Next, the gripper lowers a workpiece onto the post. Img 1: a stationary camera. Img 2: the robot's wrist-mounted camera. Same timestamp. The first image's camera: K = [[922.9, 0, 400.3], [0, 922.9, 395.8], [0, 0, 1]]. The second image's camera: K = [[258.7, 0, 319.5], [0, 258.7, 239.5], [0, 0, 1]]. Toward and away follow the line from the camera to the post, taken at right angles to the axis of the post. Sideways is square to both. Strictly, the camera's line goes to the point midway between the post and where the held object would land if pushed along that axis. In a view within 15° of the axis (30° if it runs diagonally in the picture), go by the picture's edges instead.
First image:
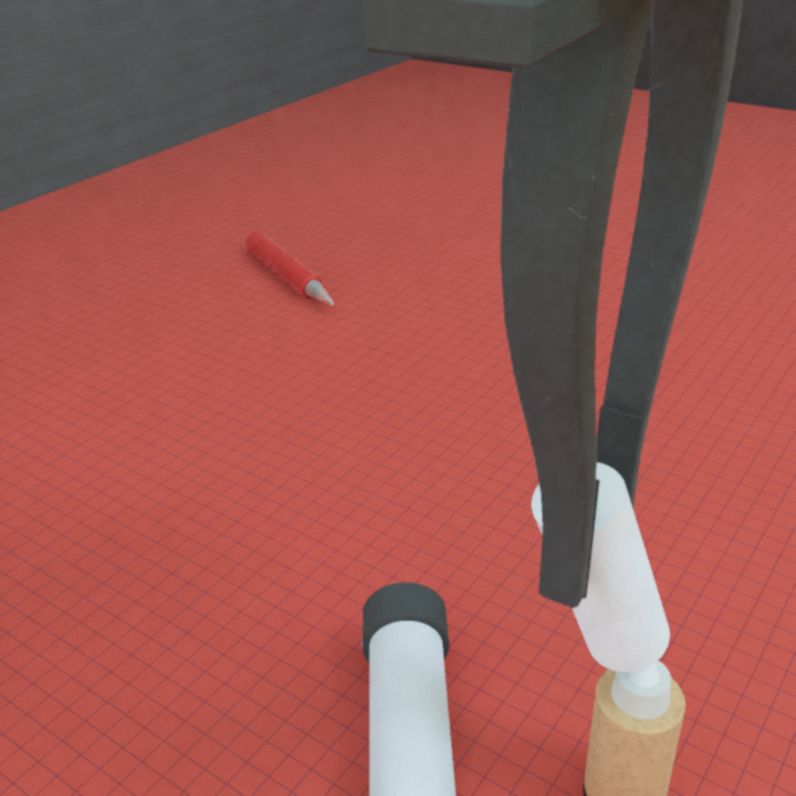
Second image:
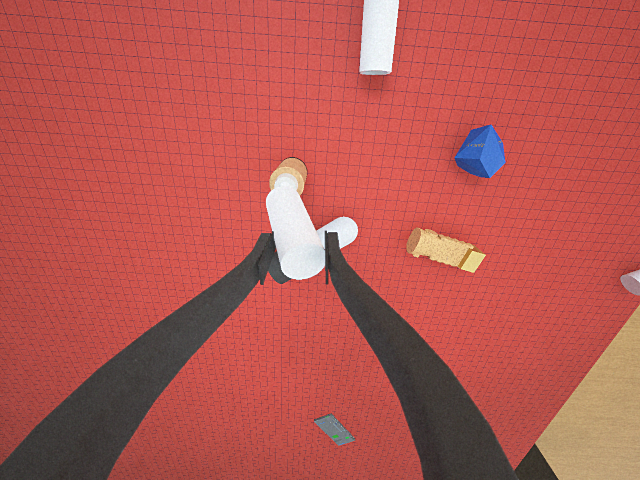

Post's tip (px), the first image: (646, 661)
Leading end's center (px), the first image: (627, 636)
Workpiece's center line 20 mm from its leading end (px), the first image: (610, 587)
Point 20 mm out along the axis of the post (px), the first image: (656, 601)
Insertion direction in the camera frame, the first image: [0.03, 0.84, 0.54]
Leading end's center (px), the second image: (283, 201)
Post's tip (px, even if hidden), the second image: (283, 189)
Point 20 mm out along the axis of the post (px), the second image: (278, 200)
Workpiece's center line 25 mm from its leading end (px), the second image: (291, 226)
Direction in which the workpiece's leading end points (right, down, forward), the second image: [-0.28, -0.59, 0.76]
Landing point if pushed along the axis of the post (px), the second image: (284, 198)
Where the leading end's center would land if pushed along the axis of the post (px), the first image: (625, 653)
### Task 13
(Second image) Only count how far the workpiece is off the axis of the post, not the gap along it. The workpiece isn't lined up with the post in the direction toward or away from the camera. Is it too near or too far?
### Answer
Too far
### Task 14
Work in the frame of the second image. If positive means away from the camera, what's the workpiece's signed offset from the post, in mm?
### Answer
+4.5 mm
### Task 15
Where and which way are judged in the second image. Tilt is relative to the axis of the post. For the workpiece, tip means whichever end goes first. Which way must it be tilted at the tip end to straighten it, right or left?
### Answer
right
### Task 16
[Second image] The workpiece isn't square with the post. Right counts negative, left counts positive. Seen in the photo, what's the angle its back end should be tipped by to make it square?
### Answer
20.1°
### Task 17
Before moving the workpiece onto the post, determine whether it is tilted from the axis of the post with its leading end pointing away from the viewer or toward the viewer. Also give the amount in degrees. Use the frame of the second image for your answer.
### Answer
3.2° toward
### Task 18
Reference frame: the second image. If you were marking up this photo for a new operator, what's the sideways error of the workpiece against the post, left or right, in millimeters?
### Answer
Right, 2.5 mm
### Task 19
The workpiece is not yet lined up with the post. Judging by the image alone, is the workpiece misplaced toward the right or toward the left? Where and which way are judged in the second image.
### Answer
Toward the right
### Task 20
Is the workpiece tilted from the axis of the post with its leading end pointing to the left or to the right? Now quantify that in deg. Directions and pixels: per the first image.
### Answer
15.2° right
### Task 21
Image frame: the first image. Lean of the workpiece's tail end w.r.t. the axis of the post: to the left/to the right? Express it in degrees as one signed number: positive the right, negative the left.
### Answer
-15.2
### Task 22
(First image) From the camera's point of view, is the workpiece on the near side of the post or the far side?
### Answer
The far side.
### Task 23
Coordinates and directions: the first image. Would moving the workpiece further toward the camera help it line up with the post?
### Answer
Yes
